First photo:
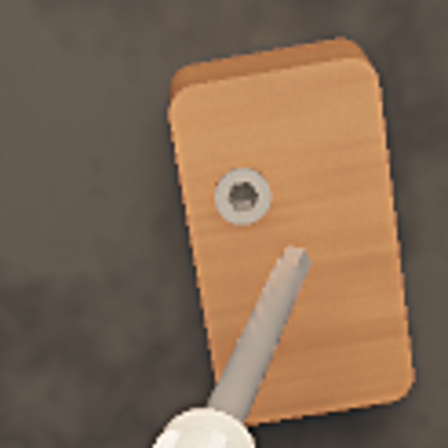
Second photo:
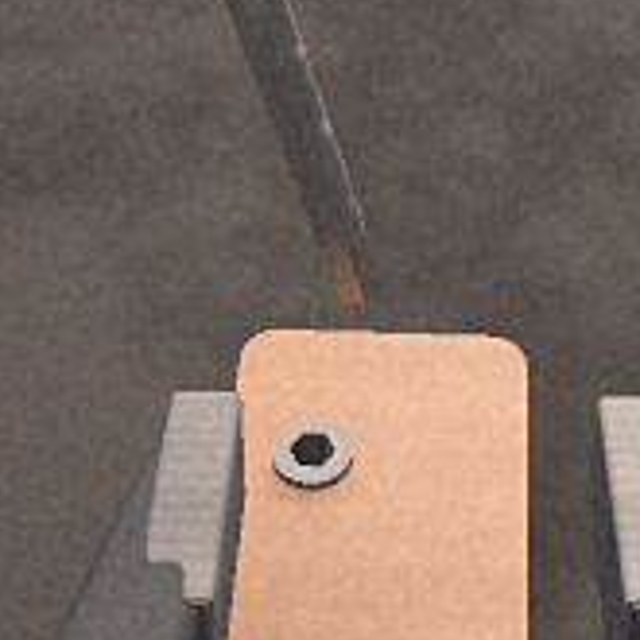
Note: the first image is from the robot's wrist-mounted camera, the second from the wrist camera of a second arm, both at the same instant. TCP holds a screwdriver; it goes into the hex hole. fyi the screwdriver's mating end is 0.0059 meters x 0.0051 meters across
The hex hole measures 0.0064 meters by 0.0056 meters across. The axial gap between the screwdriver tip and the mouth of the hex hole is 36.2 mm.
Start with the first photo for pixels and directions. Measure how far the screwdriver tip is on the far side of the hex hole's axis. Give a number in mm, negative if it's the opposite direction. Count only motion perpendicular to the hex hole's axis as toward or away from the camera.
+3.3
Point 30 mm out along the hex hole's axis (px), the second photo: (303, 302)

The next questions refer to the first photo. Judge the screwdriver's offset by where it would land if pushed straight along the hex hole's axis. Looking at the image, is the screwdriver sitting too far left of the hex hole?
No

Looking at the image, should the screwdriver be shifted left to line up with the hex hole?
Yes
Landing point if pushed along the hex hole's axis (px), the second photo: (364, 468)
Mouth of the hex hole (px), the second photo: (312, 449)
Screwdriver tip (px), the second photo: (360, 288)
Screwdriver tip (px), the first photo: (295, 260)
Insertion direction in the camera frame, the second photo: [-0.05, 0.66, 0.75]
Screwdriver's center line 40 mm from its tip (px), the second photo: (266, 29)
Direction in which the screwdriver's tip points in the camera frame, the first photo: [0.20, -0.46, 0.86]
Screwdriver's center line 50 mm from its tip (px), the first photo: (246, 369)
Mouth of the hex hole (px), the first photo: (243, 197)
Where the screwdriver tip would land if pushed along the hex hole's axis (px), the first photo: (281, 205)

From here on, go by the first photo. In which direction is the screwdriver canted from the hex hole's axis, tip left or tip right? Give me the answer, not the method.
Right
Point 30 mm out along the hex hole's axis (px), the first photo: (250, 241)

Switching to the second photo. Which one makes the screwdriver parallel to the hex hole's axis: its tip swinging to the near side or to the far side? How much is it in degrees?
Far side, 1 degree

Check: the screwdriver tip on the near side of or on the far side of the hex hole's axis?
Near side

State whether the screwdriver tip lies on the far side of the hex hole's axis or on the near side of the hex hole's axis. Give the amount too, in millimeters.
Near side, 3.6 mm

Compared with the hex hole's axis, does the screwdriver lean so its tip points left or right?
Right

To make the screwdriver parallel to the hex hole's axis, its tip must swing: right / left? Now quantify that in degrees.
Left, 13 degrees
